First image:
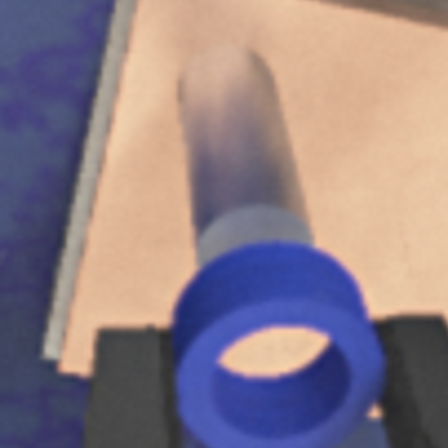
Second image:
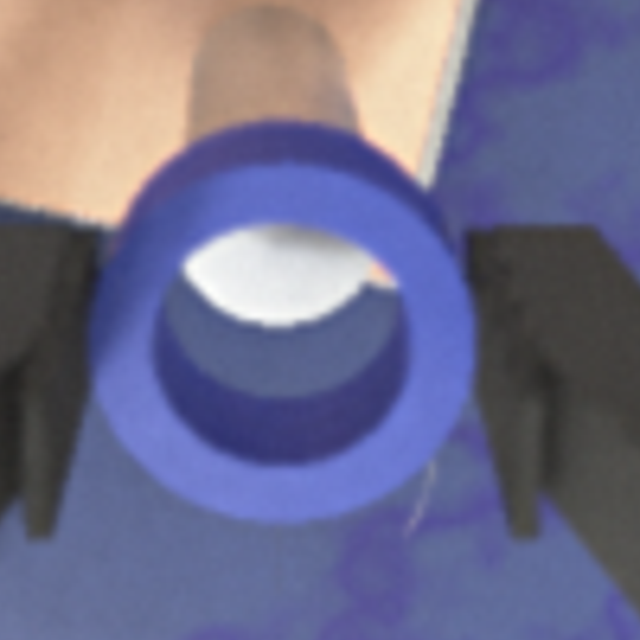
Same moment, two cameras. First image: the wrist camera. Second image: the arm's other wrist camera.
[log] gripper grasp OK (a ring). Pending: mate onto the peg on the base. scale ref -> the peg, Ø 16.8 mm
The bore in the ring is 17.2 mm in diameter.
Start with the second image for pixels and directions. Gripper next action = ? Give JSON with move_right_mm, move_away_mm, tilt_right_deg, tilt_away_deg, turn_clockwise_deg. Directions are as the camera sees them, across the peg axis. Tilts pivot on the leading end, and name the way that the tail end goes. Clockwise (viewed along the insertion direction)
{"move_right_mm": 0.1, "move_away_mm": -0.1, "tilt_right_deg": 1, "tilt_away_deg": 0, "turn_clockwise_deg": 0}
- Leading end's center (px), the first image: x=268, y=322
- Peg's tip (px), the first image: x=256, y=257
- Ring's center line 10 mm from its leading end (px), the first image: x=278, y=371
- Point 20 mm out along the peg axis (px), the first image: x=271, y=346
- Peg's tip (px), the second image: x=278, y=224
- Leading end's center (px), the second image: x=282, y=287
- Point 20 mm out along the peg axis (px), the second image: x=284, y=308
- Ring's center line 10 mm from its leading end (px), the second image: x=282, y=335
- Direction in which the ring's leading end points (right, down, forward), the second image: [0.00, -0.12, 0.99]
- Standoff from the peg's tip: 15.2 mm
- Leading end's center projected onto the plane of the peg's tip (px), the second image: x=277, y=225
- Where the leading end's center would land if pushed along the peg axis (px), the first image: x=257, y=256
